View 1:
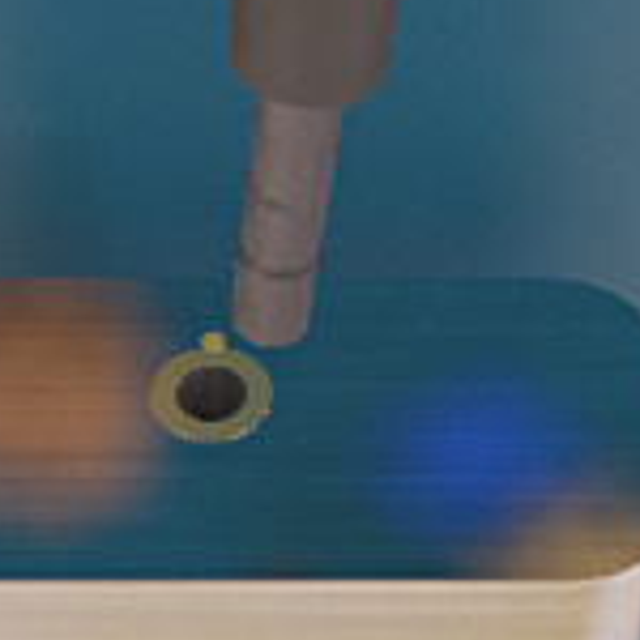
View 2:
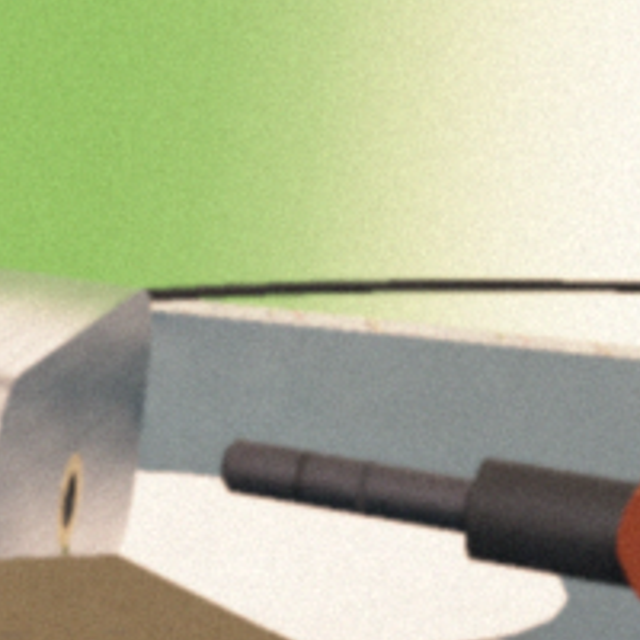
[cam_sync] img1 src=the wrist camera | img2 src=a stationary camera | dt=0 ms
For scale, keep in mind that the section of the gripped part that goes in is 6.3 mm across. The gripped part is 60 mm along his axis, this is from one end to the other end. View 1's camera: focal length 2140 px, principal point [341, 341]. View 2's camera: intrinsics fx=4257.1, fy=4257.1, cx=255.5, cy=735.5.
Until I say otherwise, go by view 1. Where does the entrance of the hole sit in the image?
[211, 394]
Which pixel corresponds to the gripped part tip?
[268, 324]
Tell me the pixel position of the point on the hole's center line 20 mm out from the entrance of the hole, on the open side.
[200, 243]
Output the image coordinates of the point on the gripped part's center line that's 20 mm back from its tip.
[293, 151]
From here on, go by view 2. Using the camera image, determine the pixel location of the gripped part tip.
[226, 464]
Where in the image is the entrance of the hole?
[69, 500]
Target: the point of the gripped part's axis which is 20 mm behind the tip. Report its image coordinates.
[394, 493]
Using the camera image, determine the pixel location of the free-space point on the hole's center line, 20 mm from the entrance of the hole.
[236, 526]
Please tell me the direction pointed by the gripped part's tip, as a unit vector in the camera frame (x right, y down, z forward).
[-0.95, -0.18, 0.27]
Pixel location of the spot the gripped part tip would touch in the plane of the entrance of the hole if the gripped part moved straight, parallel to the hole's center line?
[65, 439]
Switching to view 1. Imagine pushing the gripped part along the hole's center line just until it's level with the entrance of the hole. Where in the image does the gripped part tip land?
[274, 466]
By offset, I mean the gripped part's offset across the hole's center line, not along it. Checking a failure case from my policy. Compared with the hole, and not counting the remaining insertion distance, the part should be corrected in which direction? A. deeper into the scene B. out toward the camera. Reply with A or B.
A
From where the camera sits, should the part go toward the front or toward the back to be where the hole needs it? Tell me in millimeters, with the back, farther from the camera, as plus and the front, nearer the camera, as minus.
+8.8 mm
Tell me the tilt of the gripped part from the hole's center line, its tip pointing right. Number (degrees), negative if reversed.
-7
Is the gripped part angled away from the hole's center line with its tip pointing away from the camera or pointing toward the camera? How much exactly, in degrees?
Away, 1°
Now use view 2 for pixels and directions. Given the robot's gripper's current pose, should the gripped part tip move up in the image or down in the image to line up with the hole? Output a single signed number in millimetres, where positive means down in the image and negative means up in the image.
6.9
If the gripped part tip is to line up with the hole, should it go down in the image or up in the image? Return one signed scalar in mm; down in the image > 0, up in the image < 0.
6.9
